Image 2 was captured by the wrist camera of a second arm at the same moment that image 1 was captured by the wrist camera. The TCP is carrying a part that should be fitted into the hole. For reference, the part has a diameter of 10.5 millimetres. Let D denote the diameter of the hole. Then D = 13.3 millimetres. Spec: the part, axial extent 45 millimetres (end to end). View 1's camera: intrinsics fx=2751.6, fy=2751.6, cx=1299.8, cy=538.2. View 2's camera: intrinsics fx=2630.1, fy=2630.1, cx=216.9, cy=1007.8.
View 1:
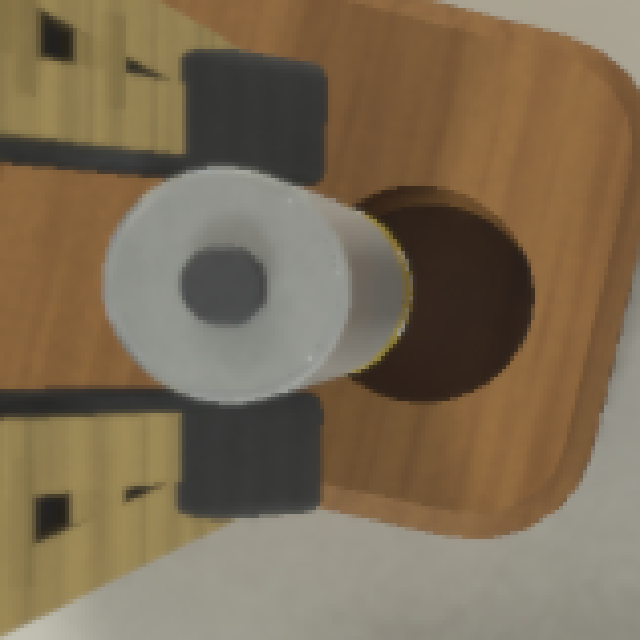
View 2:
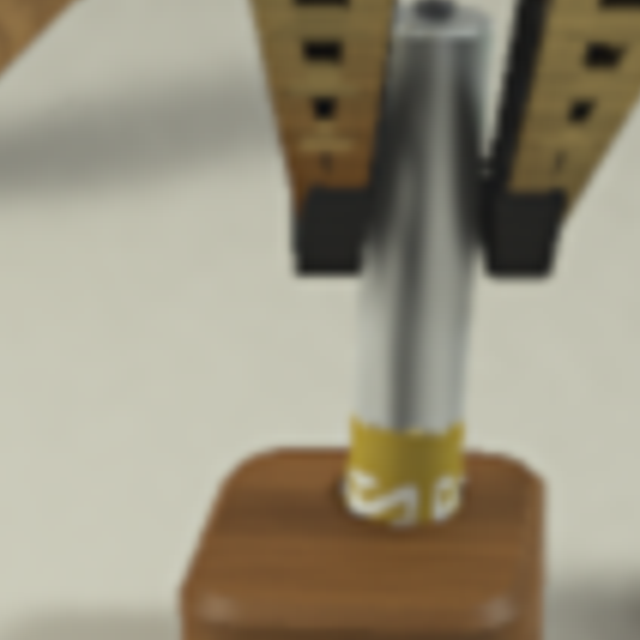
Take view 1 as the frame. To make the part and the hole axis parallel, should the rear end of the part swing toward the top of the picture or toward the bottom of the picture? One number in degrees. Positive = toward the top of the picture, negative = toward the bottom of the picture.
4

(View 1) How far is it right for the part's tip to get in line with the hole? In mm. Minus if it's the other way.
5.6

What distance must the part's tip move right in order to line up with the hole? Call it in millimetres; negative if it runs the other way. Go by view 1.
5.6
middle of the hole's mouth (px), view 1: (421, 294)
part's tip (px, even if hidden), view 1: (321, 289)
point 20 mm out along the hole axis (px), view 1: (396, 269)
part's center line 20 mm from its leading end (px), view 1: (285, 288)
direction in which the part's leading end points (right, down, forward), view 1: [-0.25, -0.08, 0.97]
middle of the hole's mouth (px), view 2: (396, 491)
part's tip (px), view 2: (402, 503)
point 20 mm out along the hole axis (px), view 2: (395, 287)
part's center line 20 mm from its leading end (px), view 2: (416, 294)
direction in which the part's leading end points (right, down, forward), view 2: [-0.02, 0.83, 0.56]
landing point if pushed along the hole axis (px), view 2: (402, 516)
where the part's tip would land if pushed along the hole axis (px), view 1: (324, 291)

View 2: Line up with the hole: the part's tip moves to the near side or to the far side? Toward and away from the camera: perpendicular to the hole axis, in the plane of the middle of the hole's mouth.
far side

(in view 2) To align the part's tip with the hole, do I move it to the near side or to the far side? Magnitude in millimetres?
5.6 mm to the far side
